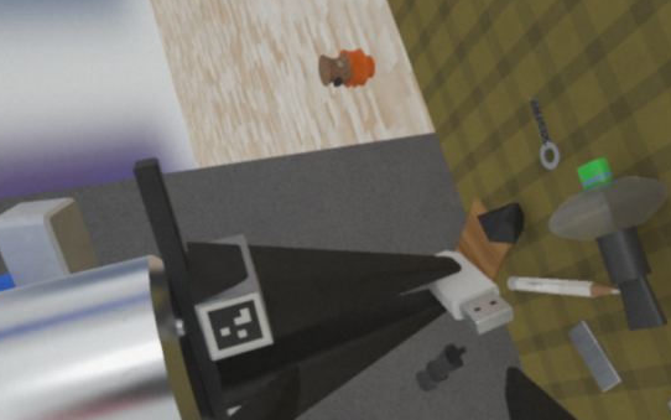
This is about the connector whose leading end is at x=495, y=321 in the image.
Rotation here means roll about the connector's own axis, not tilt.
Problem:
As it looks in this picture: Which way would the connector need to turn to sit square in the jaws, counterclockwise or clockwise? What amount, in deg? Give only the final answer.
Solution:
Clockwise, 7°
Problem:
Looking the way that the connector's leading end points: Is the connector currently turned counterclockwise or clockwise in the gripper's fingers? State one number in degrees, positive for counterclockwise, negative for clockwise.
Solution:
-7
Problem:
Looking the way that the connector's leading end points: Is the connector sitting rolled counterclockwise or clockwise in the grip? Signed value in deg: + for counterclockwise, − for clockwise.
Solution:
-7
